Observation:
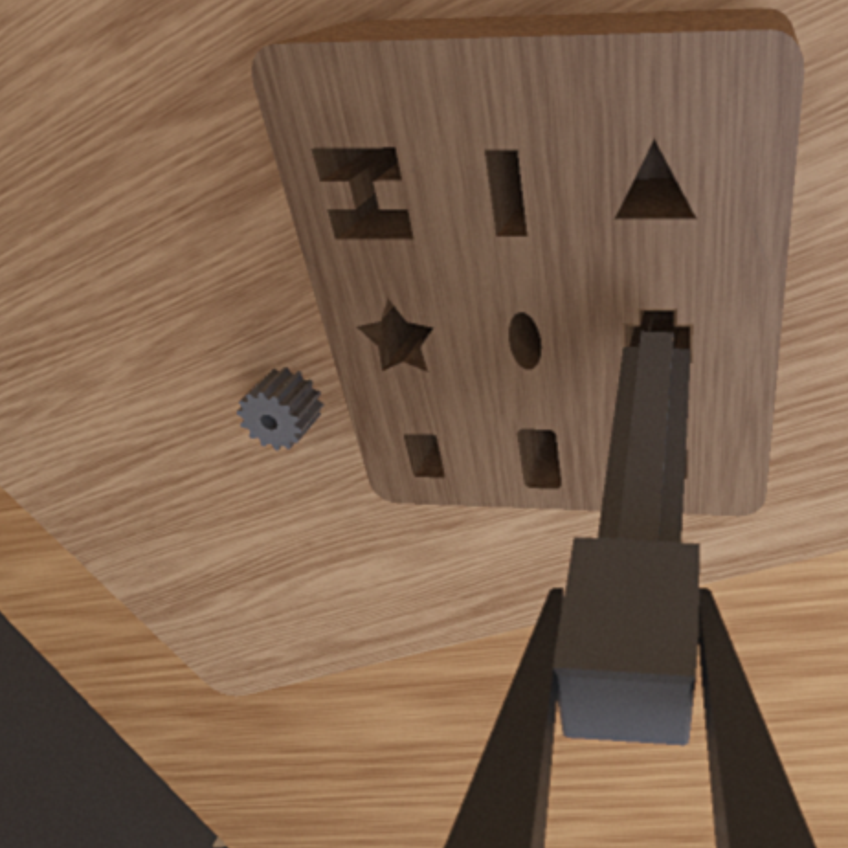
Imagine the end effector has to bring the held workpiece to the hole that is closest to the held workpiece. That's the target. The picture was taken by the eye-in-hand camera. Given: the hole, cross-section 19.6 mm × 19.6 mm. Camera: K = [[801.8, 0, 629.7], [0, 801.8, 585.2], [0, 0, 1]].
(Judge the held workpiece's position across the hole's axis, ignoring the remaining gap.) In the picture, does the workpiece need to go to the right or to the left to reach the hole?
It needs to go to the left.

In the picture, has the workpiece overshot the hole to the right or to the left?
It has overshot to the right.

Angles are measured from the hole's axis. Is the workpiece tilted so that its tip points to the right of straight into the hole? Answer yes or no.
no

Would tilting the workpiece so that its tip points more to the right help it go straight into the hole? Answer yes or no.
yes

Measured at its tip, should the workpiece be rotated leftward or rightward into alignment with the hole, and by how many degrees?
Rightward, 3.9°

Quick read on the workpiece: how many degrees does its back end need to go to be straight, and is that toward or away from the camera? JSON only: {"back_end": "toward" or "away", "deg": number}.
{"back_end": "toward", "deg": 10.7}

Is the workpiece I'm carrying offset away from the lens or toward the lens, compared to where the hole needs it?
It's offset toward the lens.

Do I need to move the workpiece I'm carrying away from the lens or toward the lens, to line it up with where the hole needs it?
I need to move it away from the lens.
